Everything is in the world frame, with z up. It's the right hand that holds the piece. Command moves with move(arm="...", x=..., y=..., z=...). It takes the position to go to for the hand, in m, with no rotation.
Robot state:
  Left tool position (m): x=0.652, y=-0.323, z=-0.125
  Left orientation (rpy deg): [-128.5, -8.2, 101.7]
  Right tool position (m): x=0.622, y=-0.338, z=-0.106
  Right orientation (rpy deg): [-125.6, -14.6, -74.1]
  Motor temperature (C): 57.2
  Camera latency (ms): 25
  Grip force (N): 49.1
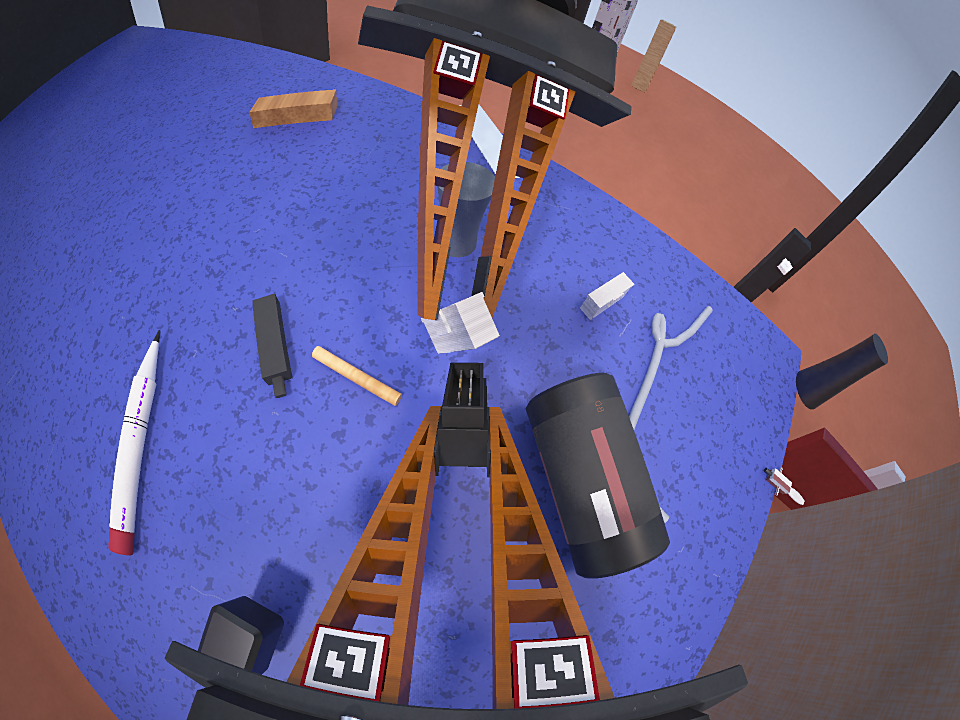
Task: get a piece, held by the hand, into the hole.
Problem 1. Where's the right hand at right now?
x=0.622, y=-0.338, z=-0.106
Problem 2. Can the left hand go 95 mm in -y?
move(arm="left", x=0.652, y=-0.418, z=-0.125)
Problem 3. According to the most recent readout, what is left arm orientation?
[-128.5, -8.2, 101.7]
